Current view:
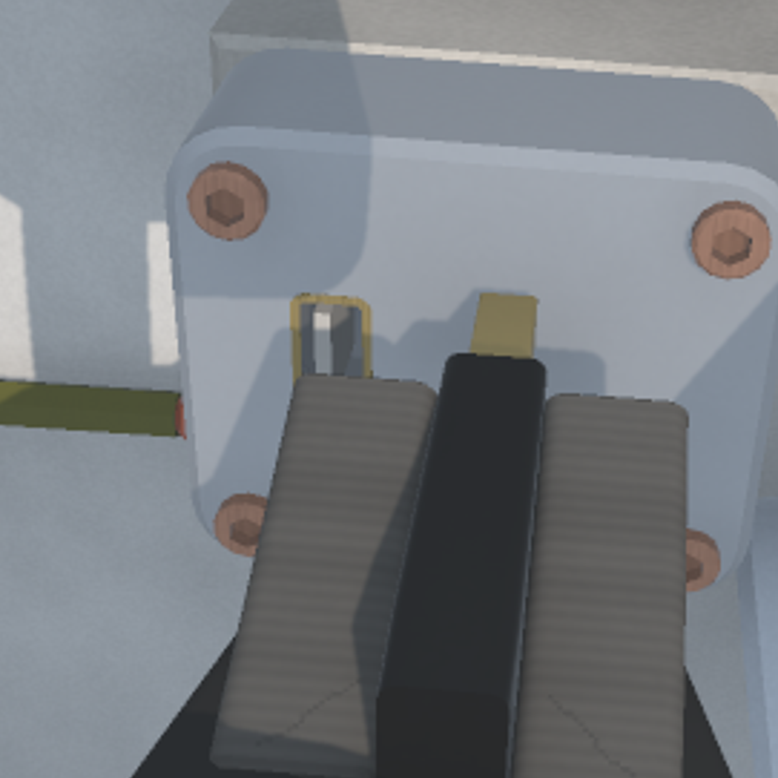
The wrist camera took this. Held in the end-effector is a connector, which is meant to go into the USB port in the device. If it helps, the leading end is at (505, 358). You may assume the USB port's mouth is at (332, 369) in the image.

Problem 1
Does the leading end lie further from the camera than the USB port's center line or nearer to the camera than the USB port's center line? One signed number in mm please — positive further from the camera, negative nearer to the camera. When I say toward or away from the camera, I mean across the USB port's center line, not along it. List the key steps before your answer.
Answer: Leading end at (505, 358), USB port at (332, 369)
Gap along the axis ≈ 2.3 mm
Pushed straight in, it lands at (508, 343)
Its miss has a component of 67.1 px nearer to the camera
Scale that way ≈ 10.3 px/mm
Offset = 67.1 / 10.3 = 6.5 mm
So: -6.5
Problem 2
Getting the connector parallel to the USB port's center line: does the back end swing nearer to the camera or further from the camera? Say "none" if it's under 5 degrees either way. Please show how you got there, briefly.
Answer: Leading end at (505, 358)
30 mm back along its center line: (467, 612)
If it were straight, that would be at (467, 612)
The difference has a component of 0.0 px nearer to the camera
At about 12.11 px/mm, that's 0.0 / 12.11 = 0.0 mm
Its back end leans asin(0.0 / 30) = 0° that way
So: none
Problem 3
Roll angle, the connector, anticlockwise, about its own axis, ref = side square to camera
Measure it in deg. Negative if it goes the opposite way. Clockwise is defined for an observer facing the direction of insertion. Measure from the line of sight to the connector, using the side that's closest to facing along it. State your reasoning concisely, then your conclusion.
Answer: Across its leading end, its midline runs from (477, 356) to (534, 360)
Square to the camera, that would run from (477, 354) to (533, 362)
So it's rolled about 5° anticlockwise
So: +5
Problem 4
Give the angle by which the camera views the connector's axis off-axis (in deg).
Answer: 32
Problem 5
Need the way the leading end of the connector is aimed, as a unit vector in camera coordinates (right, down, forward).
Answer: [0.06, -0.54, 0.84]
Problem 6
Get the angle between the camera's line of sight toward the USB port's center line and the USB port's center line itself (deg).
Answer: 34
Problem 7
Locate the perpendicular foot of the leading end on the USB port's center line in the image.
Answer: (327, 385)
